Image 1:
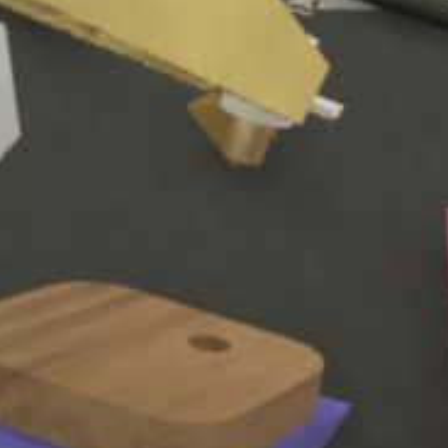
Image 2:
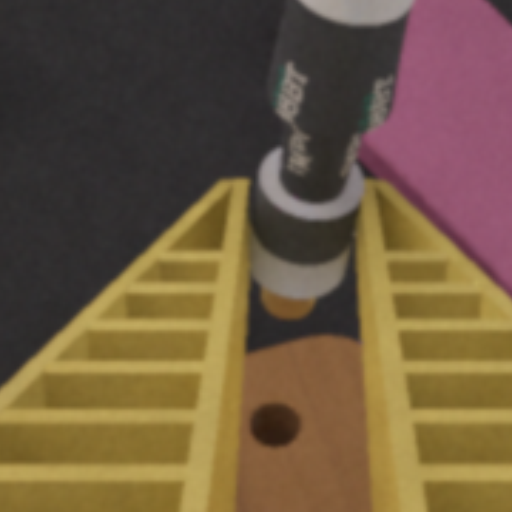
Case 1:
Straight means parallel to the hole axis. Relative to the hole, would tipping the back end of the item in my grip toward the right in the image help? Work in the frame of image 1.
No

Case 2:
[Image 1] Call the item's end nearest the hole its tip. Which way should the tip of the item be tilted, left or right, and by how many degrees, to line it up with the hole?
Right, 7 degrees

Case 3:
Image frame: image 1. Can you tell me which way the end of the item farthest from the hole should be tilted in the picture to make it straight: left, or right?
Left

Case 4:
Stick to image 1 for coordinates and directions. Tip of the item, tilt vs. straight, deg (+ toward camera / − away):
-4°

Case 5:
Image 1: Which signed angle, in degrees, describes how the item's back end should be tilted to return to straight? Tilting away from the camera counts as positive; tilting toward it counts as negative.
+4°

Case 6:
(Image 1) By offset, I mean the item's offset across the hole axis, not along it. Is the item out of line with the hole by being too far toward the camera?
Yes
